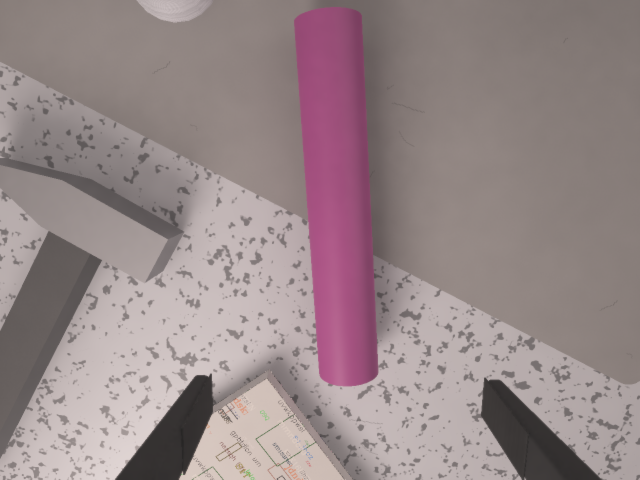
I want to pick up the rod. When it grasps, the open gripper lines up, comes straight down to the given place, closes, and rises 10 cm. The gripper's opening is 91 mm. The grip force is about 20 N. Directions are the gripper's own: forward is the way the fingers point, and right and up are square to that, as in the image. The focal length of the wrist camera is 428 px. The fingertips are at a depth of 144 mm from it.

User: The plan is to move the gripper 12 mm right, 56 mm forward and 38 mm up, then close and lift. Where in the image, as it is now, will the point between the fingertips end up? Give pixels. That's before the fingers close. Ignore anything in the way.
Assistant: (369, 252)

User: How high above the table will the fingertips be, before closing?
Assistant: 40 mm

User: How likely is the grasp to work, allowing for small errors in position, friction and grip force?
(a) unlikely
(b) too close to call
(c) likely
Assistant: a
